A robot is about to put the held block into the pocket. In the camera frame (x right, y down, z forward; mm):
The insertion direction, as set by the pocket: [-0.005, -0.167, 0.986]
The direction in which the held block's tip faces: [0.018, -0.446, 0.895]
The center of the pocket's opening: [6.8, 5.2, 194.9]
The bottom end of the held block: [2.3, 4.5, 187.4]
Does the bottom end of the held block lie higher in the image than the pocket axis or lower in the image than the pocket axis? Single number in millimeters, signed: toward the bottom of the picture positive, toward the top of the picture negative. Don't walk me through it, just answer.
-2.0
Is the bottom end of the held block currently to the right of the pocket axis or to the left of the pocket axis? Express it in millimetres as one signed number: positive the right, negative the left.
-4.6
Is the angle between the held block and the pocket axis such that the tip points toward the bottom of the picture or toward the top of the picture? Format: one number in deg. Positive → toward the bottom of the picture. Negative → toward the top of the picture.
-17
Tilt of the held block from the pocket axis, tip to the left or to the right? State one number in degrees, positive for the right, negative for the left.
1
